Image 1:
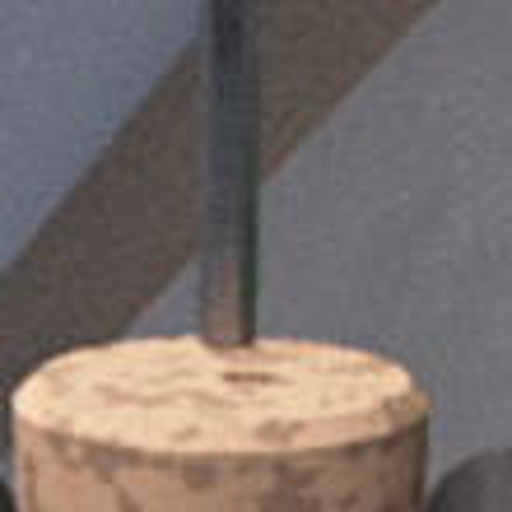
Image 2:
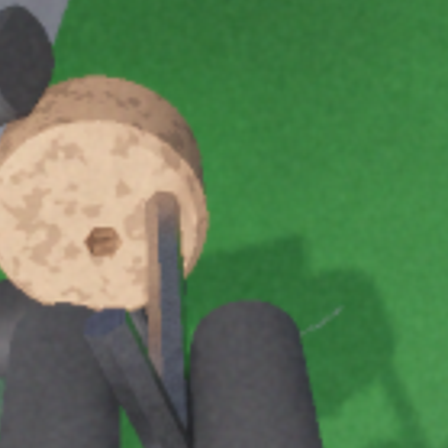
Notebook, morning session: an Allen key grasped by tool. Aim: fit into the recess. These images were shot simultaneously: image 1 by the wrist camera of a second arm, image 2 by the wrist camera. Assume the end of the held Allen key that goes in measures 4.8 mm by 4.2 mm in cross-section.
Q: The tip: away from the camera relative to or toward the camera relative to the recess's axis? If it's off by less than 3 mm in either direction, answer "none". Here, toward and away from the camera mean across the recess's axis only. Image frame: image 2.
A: toward

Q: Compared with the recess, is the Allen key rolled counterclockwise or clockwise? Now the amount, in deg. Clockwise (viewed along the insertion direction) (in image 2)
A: clockwise, 6°

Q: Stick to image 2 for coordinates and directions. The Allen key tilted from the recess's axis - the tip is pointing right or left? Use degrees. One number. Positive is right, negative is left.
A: 0
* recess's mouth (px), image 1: (253, 376)
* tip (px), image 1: (226, 345)
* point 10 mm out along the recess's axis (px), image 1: (255, 244)
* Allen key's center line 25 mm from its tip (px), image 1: (229, 25)
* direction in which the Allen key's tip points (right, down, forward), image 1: [0.00, 0.94, 0.33]
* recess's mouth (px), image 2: (103, 243)
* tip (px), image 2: (162, 203)
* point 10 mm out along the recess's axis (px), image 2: (102, 281)
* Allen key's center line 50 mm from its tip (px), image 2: (172, 441)
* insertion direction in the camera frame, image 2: [0.00, -0.60, 0.80]
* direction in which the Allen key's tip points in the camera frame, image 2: [0.00, -0.60, 0.80]
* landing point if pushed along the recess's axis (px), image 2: (162, 203)
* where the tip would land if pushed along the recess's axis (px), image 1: (226, 347)

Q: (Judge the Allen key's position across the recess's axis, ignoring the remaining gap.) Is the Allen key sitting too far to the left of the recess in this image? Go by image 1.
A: Yes
